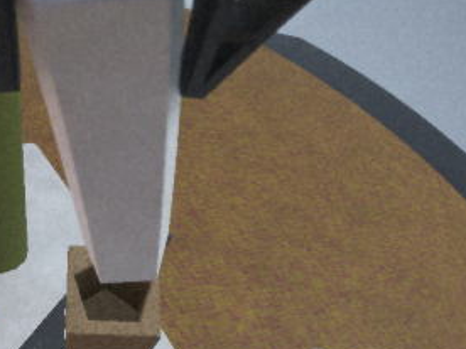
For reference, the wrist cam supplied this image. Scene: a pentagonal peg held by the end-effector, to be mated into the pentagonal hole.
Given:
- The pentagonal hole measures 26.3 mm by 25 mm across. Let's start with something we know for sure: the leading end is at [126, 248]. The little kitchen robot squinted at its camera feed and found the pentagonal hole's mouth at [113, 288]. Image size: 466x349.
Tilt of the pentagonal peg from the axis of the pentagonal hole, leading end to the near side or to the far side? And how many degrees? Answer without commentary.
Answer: far side, 5 deg

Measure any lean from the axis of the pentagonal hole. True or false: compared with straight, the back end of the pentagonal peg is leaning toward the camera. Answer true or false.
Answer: true

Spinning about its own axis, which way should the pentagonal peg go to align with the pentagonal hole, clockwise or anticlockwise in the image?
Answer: It should go clockwise.

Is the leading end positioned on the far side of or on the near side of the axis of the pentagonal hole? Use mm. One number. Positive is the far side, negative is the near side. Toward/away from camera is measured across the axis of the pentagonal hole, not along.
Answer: 1.5

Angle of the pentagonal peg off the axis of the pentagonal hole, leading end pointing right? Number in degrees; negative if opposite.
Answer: 8
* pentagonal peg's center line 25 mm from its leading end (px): [122, 199]
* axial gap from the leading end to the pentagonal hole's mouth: 24.3 mm
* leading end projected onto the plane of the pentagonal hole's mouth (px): [116, 285]
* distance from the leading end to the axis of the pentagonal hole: 1.6 mm
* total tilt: 10 deg
